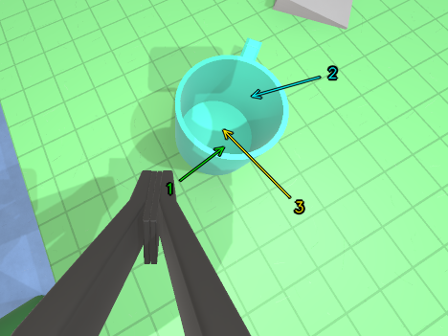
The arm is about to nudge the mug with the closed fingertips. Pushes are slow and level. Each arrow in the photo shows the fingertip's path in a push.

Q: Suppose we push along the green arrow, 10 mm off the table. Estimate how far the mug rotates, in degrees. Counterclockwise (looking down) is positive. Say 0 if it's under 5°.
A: 26
